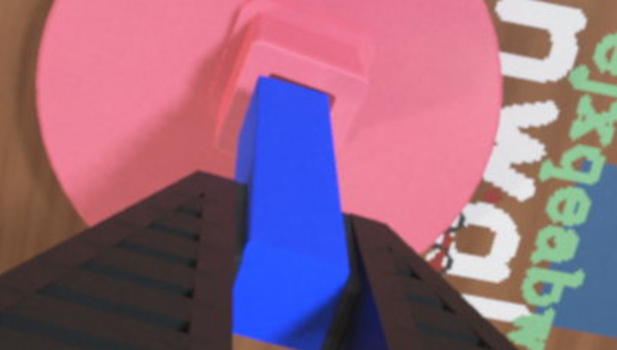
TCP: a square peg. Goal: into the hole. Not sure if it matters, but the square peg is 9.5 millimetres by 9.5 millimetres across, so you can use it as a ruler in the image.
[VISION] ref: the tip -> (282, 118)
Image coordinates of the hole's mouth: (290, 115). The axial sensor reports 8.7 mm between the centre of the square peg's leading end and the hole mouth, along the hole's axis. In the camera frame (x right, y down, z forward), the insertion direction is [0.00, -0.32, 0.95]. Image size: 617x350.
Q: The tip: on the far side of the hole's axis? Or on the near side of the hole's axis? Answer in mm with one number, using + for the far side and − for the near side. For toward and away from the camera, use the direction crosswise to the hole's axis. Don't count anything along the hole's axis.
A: -3.0
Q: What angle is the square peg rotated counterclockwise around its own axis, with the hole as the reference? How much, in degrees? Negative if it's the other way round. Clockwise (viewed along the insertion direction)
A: 3
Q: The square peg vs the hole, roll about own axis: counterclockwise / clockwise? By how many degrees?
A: 3 degrees counterclockwise
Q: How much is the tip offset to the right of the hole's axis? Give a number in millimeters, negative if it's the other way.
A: -1.1
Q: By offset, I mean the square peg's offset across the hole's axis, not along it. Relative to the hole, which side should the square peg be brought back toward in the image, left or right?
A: Right
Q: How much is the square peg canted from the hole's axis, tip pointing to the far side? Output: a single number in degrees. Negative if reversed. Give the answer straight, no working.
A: 0
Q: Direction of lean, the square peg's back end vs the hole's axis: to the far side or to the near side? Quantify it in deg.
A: 0 degrees
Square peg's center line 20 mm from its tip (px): (283, 182)
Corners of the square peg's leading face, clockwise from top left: (258, 74), (329, 95), (306, 160), (237, 140)
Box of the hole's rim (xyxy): [244, 71, 337, 158]
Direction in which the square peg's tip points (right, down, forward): [0.00, -0.32, 0.95]
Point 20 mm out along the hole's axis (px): (292, 174)
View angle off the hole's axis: 21 degrees
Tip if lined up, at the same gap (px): (291, 139)
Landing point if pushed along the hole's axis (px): (282, 95)
